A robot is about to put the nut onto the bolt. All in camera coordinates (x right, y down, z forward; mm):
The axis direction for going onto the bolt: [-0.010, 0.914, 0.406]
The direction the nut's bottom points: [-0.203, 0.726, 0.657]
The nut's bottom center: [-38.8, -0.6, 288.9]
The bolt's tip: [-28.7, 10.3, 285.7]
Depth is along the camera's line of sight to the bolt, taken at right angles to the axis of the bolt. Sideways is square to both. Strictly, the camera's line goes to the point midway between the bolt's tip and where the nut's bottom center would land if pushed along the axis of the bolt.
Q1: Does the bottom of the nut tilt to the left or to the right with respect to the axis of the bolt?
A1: Left
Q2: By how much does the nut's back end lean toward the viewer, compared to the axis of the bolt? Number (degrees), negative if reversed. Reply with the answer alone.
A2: 19
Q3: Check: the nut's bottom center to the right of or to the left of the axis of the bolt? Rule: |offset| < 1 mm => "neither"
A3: Left
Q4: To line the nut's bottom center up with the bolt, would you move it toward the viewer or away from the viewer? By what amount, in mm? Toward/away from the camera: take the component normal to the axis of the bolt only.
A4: Toward, 8.5 mm
